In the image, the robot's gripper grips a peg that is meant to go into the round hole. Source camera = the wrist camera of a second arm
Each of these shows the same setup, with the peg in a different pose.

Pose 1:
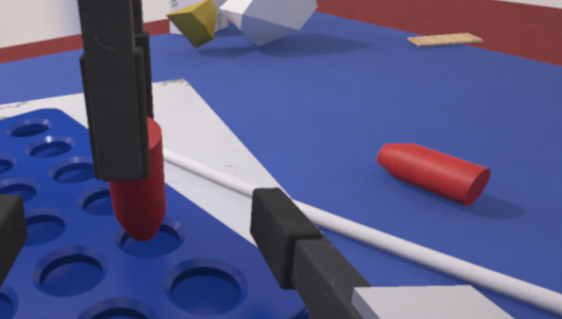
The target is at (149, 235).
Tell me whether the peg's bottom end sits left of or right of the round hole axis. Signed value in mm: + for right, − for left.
-2.2

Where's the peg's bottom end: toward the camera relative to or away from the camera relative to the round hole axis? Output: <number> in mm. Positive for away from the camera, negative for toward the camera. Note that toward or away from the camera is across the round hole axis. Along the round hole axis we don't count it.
0.0

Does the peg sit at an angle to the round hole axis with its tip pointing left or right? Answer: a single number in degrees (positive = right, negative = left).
1

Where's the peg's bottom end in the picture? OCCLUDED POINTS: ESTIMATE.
(142, 229)

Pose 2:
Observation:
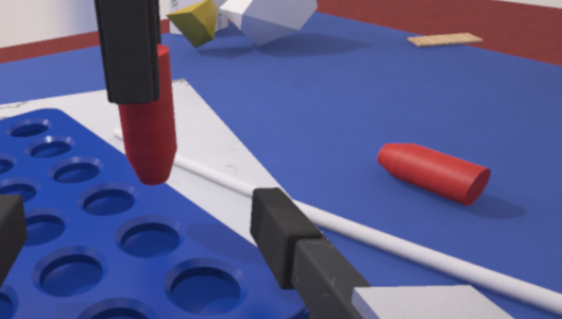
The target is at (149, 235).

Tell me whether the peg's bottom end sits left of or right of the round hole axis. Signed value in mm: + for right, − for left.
2.8

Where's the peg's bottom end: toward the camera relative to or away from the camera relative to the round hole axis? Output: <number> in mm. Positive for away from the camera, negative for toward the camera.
7.5

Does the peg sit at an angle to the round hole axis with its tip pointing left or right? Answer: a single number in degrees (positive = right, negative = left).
3

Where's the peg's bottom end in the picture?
(154, 177)

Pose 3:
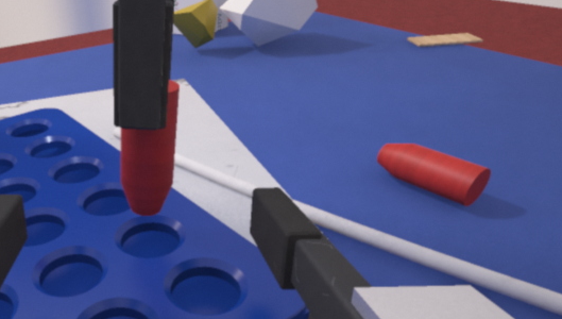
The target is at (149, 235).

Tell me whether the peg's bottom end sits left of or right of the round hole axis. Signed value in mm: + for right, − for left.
-0.5

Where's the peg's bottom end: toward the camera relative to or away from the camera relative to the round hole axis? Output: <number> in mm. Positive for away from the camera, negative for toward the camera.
2.1

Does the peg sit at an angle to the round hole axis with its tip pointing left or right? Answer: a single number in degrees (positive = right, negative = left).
-6

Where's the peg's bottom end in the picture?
(145, 208)

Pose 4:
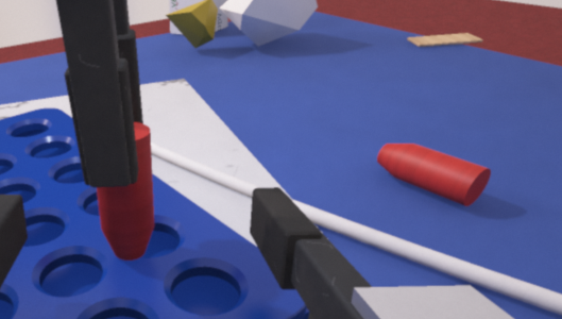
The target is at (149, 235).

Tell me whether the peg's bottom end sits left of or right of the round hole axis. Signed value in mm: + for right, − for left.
-6.8

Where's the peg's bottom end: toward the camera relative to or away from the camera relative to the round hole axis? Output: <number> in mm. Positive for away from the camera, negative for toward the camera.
-8.0

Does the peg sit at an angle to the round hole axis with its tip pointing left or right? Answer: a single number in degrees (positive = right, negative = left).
-1

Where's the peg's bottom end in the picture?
(129, 251)
